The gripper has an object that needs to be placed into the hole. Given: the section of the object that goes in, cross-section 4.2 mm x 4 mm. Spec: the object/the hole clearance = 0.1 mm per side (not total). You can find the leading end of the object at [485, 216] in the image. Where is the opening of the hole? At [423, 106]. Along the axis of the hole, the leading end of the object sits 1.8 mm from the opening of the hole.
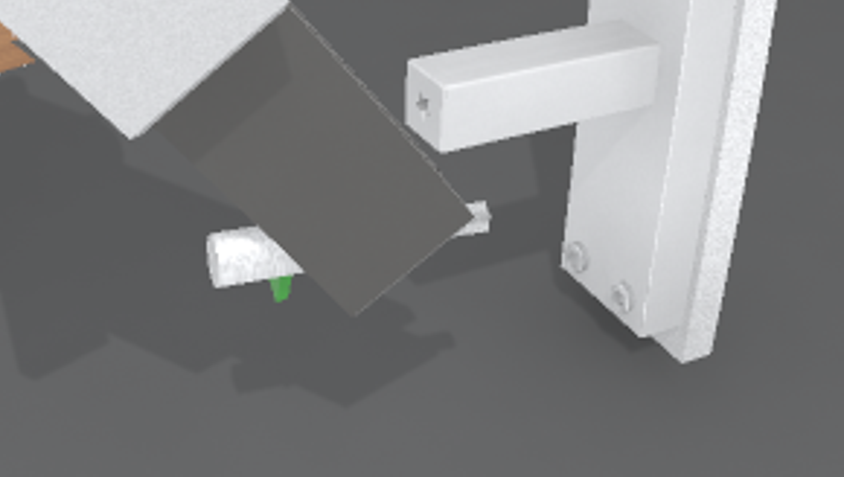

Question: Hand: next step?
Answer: Tilt the object's rear end 4.9° down in the image and 7.6° closer to the camera, pivoting on its leading end. Twist it 22.8° counterclockwise, as seen from its rear end. Move the object 17 mm up in the image and 14 mm farther from the camera. Then push it straight in.
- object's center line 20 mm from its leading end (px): [349, 237]
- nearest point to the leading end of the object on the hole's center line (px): [412, 108]
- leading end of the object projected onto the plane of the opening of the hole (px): [496, 213]
